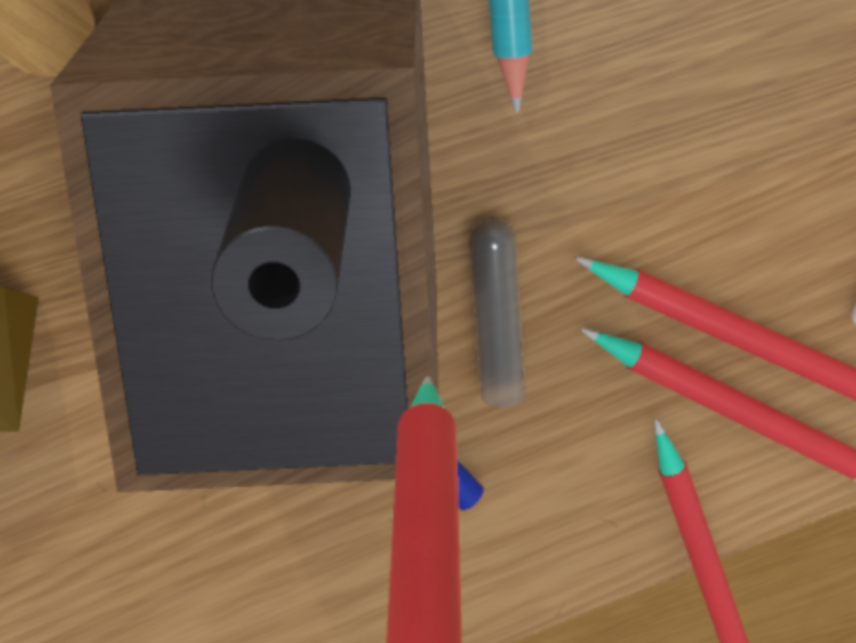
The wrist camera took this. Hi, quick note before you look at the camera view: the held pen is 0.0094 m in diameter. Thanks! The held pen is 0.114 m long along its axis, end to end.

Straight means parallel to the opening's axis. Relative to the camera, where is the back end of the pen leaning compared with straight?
Toward the camera
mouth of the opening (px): (274, 285)
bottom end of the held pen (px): (427, 378)
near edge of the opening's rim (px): (276, 261)
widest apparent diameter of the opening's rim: 53 px
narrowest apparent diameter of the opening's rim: 47 px
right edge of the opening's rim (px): (300, 288)
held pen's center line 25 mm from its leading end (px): (426, 448)
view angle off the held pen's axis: 25.4 deg
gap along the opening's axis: 27.7 mm
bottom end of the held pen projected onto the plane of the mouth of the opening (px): (428, 306)
